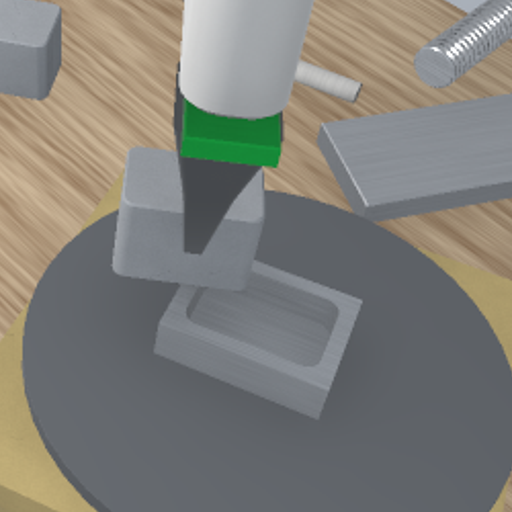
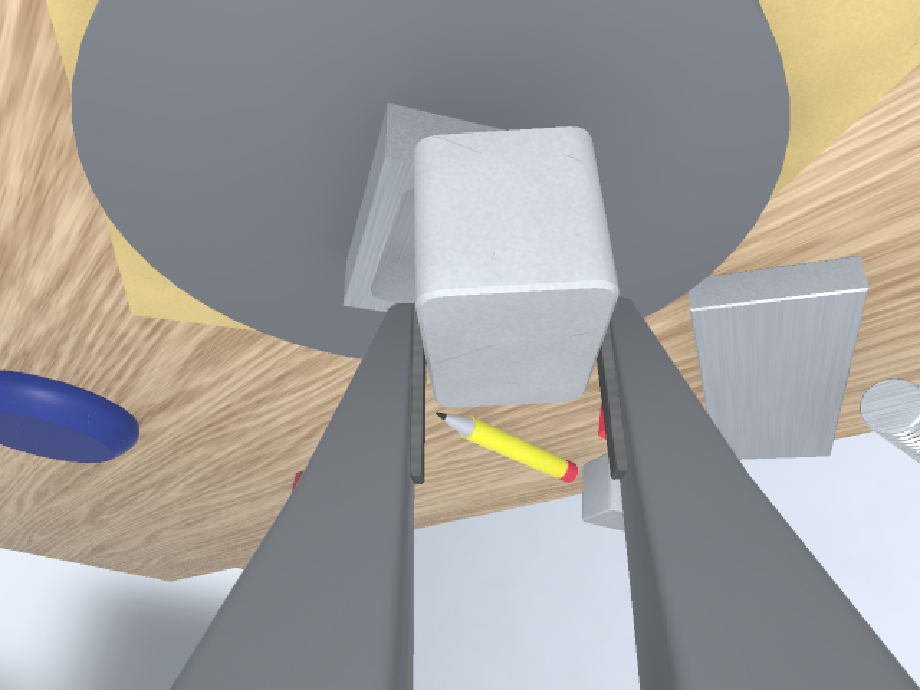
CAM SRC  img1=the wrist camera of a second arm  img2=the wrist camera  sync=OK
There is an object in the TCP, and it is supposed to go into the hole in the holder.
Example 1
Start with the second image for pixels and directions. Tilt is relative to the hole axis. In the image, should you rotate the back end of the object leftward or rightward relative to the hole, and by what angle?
Leftward, 2°
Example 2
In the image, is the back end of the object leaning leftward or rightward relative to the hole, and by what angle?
Rightward, 2°
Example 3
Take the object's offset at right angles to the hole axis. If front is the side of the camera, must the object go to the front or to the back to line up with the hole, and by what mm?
To the back, 29.4 mm.
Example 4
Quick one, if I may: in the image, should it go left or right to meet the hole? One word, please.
left
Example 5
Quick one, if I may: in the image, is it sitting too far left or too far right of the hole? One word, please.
right
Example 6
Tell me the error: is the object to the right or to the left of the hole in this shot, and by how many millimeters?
To the right, 11.1 millimeters
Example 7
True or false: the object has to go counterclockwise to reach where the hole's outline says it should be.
False.
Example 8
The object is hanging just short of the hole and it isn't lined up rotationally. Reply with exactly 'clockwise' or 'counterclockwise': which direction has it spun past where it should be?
counterclockwise
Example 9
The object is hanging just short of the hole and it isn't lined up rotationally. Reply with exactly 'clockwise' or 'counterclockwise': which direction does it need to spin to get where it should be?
clockwise
